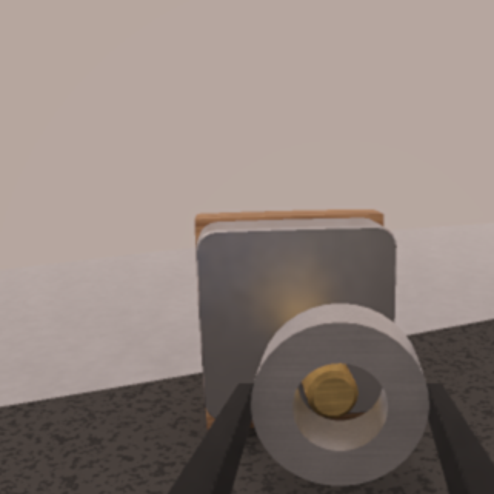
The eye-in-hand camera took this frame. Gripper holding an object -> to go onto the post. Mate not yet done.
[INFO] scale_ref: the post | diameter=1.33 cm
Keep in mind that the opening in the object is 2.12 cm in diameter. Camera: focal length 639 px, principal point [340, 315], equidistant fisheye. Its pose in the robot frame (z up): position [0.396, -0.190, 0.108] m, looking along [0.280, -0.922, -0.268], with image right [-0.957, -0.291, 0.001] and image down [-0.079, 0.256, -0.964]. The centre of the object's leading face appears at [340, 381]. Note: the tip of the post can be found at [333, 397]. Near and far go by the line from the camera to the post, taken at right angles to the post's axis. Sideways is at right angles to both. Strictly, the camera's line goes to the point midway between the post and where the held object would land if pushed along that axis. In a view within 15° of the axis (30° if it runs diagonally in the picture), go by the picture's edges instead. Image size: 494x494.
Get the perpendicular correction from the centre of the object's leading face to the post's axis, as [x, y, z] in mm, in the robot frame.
[0.8, 0.4, -5.8]
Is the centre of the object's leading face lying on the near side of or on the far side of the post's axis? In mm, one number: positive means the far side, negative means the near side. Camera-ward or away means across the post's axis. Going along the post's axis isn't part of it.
-5.1
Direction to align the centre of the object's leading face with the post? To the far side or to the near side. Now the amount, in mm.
far side, 5.1 mm
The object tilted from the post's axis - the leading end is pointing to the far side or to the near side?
far side
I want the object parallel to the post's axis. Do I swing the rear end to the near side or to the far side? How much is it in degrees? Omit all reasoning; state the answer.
far side, 4°
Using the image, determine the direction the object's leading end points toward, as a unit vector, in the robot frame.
[0.29, -0.96, -0.01]
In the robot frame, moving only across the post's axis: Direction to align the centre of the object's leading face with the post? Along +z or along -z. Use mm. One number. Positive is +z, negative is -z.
-5.8
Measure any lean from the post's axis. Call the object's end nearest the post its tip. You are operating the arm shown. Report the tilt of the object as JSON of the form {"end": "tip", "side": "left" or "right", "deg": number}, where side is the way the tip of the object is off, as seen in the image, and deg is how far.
{"end": "tip", "side": "right", "deg": 9}
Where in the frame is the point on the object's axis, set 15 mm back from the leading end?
[340, 405]
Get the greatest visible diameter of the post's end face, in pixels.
41 px
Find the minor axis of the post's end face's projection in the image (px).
37 px
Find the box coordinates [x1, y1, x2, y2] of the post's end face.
[313, 377, 353, 415]
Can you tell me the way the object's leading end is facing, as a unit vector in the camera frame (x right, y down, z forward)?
[0.00, -0.26, 0.97]
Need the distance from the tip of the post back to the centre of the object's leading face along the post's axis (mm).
4.4 mm
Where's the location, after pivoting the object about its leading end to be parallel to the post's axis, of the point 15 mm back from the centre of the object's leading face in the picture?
[351, 405]
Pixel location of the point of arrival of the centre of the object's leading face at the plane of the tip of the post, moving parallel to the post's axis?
[337, 375]
